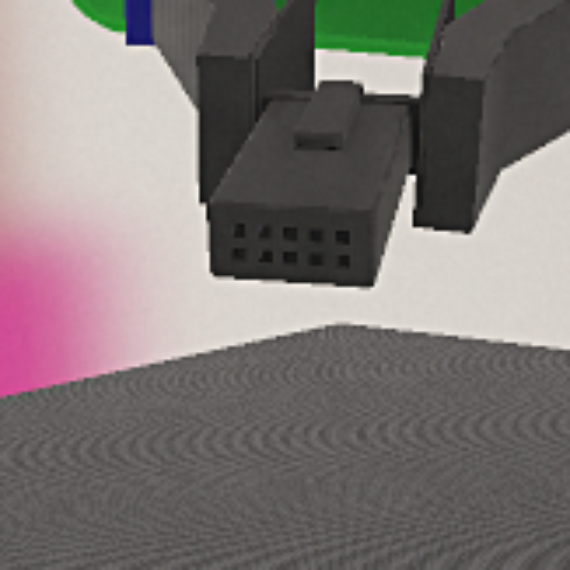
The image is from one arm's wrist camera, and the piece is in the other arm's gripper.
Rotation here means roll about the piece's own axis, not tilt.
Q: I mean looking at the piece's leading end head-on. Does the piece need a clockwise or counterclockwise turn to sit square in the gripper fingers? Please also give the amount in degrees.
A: 3° clockwise
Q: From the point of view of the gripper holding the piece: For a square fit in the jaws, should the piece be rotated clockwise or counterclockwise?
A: counterclockwise
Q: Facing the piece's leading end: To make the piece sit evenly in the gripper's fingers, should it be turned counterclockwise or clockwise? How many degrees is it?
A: 3° clockwise
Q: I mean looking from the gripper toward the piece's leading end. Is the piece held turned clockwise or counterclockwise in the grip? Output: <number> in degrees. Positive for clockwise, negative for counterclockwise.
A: 3
